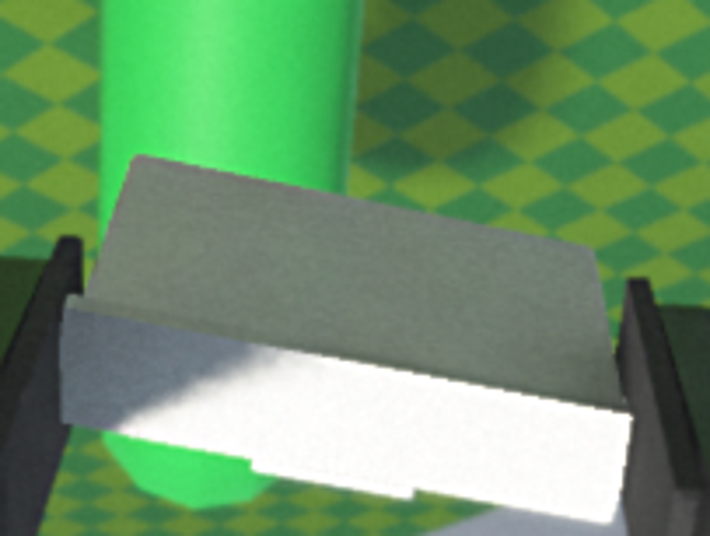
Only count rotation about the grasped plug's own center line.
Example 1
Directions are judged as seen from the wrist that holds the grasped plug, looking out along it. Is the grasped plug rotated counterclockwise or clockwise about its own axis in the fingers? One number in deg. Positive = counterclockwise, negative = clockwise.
-8

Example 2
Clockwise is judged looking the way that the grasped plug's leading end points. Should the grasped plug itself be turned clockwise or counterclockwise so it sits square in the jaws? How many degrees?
8° counterclockwise

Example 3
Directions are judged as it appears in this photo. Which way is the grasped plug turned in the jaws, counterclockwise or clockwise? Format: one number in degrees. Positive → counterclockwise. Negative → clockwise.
-8
